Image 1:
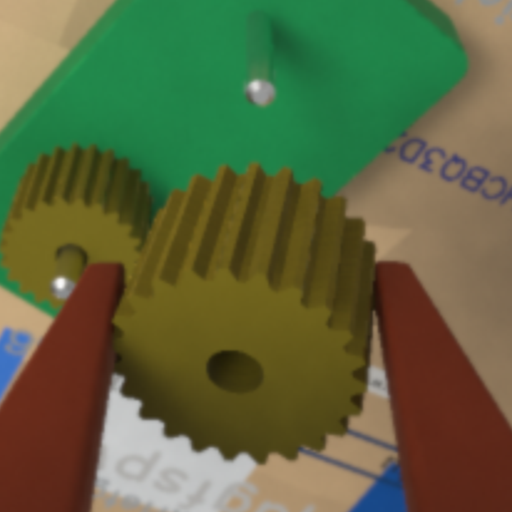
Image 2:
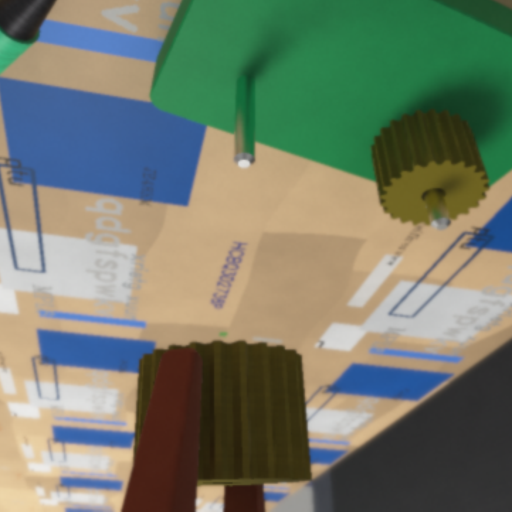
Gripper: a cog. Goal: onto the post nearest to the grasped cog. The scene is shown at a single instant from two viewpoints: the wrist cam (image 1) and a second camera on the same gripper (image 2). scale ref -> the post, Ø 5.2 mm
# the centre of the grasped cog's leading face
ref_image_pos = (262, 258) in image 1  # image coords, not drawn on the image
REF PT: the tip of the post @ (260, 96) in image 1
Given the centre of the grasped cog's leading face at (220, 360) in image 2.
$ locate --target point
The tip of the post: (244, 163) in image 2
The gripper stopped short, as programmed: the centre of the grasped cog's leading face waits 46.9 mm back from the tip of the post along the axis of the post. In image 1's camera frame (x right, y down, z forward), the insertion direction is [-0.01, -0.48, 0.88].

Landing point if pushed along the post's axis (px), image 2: (229, 166)
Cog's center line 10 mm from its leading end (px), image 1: (249, 312)
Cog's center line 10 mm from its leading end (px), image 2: (221, 420)
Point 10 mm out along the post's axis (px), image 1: (260, 127)
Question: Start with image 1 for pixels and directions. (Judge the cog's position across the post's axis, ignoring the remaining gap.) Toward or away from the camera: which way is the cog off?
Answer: Toward the camera
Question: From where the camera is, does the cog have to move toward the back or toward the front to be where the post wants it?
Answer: back
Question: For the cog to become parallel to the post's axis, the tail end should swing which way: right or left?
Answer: Right
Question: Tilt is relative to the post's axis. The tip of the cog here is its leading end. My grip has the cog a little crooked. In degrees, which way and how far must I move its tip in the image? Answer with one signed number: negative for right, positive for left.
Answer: 10°
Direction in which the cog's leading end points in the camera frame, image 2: [-0.02, -0.86, 0.51]
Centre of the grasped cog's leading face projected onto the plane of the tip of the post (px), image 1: (259, 78)
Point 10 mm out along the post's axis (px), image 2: (243, 197)
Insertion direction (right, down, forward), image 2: [0.03, -0.76, 0.65]
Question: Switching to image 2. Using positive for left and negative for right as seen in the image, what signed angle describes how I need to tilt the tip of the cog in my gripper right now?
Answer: -3°
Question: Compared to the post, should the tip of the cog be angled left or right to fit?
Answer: Right.
